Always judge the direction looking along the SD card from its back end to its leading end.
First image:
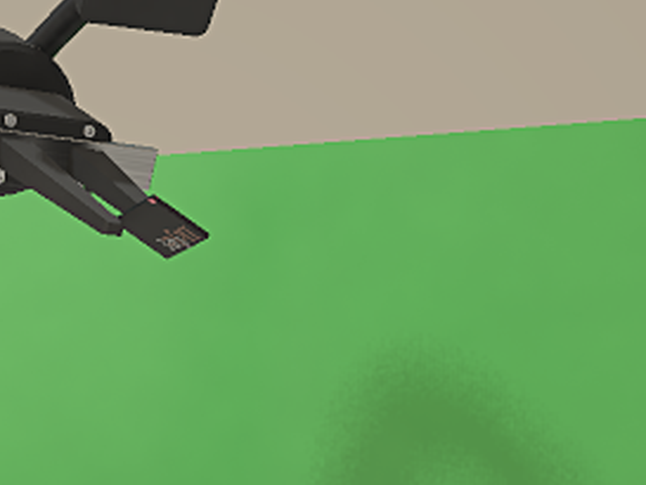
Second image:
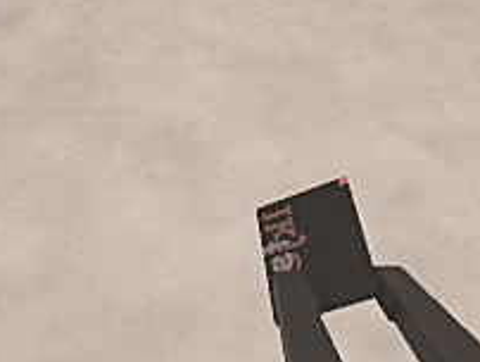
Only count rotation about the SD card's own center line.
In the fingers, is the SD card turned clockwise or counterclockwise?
Counterclockwise

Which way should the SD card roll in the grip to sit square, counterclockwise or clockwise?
Clockwise

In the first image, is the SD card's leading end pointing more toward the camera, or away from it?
Toward

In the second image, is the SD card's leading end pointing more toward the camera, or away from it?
Away
